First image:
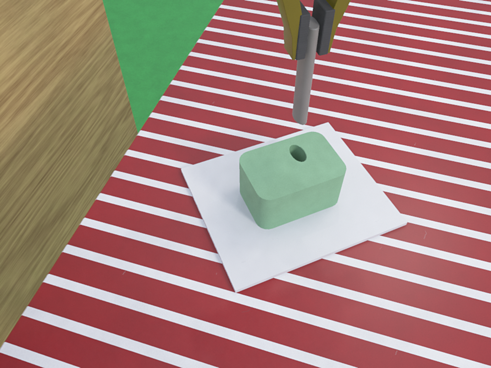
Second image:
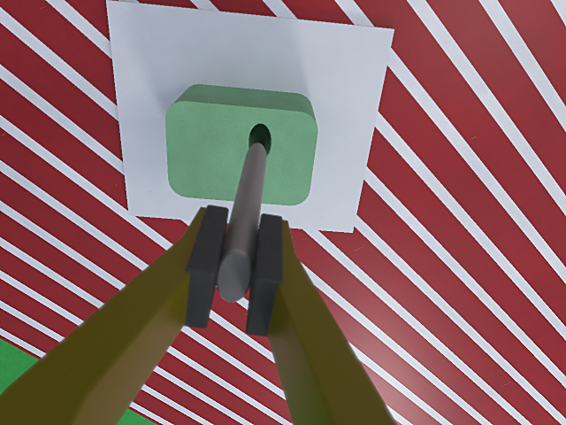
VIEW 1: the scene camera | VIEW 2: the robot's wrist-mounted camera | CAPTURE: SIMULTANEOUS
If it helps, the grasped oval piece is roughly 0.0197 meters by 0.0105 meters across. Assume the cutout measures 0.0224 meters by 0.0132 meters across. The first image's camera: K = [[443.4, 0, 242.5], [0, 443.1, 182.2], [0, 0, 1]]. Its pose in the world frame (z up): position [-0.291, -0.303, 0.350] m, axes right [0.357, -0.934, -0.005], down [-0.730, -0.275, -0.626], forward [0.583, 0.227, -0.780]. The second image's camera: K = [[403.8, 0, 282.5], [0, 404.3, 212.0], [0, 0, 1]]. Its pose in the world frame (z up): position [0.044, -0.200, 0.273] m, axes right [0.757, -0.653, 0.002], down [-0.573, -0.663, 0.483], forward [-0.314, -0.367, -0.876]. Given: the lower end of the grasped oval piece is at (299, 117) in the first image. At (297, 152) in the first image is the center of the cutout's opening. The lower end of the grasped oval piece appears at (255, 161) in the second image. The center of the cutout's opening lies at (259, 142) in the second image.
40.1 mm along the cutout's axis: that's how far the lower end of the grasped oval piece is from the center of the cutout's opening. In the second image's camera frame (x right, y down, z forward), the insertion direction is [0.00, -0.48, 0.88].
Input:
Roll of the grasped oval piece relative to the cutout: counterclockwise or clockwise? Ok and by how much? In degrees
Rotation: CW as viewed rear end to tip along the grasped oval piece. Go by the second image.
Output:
Clockwise, 5 degrees

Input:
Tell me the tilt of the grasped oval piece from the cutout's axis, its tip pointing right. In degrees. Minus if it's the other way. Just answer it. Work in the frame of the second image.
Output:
+1

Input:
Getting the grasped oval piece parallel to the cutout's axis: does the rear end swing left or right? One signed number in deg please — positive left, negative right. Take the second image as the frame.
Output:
-1

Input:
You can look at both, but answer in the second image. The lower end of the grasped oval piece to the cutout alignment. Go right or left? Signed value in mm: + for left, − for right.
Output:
-0.6

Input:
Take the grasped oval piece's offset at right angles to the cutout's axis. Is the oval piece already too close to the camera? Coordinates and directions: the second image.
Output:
Yes

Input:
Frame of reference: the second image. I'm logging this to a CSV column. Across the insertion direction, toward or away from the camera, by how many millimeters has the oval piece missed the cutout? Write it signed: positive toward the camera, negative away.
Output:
4.2
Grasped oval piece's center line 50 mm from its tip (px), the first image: (304, 69)
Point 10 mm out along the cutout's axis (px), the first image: (298, 145)
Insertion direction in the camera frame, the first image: [0.00, 0.63, 0.78]
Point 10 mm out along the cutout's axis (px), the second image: (258, 148)
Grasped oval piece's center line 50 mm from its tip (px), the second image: (246, 211)
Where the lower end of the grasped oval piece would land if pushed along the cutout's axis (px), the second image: (259, 135)
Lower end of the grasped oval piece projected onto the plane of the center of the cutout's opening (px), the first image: (295, 149)

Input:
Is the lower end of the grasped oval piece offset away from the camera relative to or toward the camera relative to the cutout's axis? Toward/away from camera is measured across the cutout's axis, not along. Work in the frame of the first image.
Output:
Away
